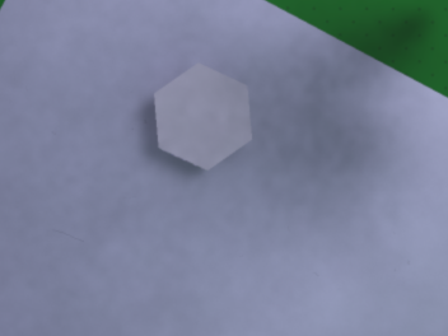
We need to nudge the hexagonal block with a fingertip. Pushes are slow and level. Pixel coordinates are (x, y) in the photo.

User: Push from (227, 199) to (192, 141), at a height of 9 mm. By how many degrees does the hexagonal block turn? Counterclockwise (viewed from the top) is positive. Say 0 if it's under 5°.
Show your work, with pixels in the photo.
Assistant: In the photo, it goes mostly up.
The center of mass is at (202, 117).
The push's line passes left of the center of mass.
Pushing up, left of the center of mass, turns it clockwise.
Answer: -22
